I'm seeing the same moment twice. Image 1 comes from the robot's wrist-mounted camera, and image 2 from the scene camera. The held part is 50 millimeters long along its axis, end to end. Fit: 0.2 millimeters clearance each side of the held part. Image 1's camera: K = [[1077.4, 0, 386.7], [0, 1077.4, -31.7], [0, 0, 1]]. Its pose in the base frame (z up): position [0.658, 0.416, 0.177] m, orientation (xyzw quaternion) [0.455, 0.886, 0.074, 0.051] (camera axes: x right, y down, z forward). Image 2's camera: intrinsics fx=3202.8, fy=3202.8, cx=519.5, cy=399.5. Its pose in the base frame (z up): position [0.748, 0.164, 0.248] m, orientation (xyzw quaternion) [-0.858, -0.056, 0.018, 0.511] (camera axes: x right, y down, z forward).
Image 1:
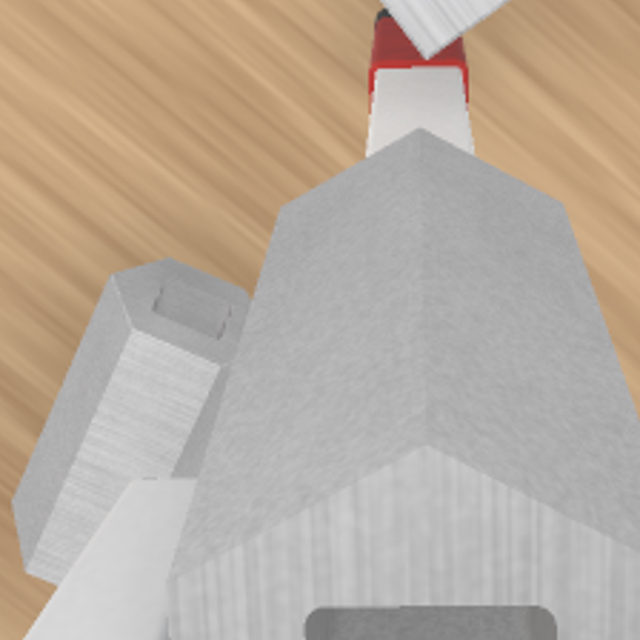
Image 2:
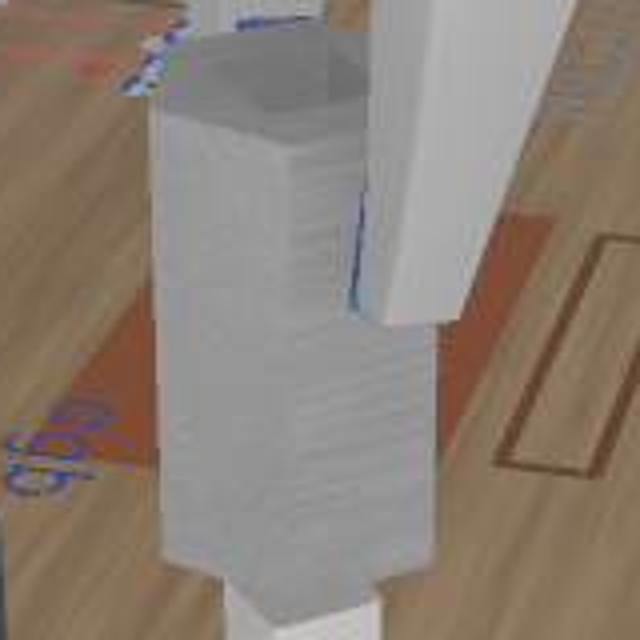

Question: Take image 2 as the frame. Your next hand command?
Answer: It's lined up and straight, so push it straight on.
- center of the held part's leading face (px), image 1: [422, 279]
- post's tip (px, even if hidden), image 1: [422, 246]
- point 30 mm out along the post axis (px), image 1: [425, 413]
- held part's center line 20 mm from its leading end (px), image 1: [425, 395]
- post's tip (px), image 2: [302, 586]
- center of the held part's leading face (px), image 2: [301, 524]
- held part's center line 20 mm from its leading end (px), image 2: [300, 353]
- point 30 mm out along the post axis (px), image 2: [300, 331]
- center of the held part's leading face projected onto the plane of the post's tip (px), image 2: [302, 586]
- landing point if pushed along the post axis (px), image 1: [422, 246]
